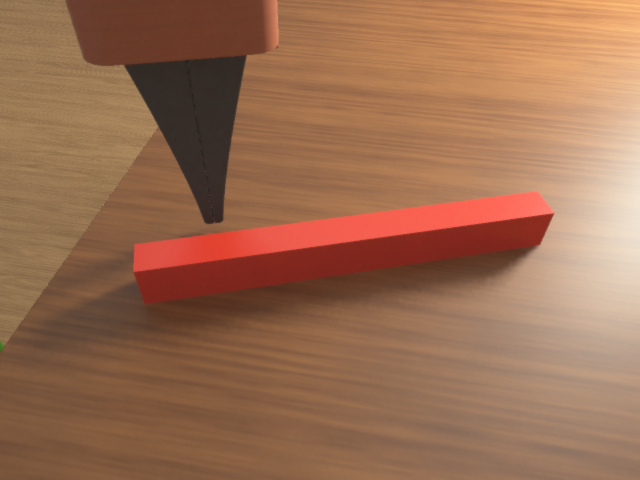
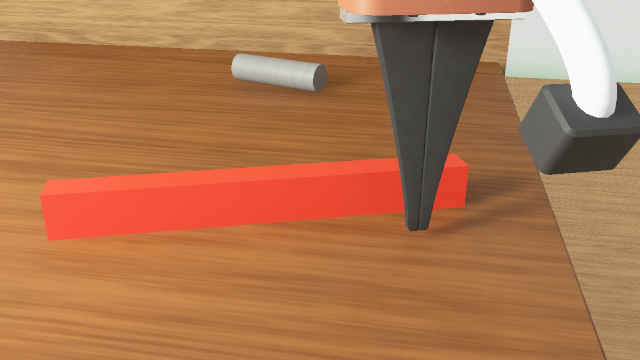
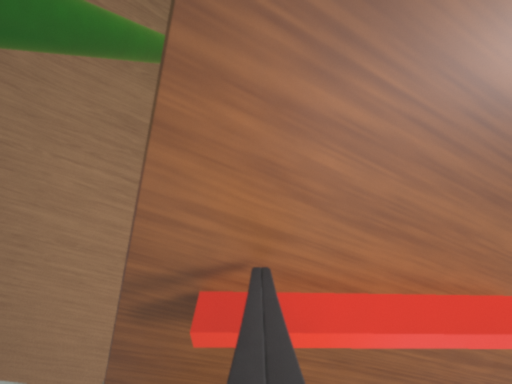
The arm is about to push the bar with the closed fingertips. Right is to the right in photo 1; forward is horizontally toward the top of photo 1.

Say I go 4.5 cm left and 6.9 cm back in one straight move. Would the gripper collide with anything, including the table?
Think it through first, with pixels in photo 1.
Path of the gripper's tip: (214, 221) to (119, 301)
Height above the table: 0.6 cm to 0.6 cm
After 4.8 cm, a finger hits the bar at (140, 244).
Answer: Yes
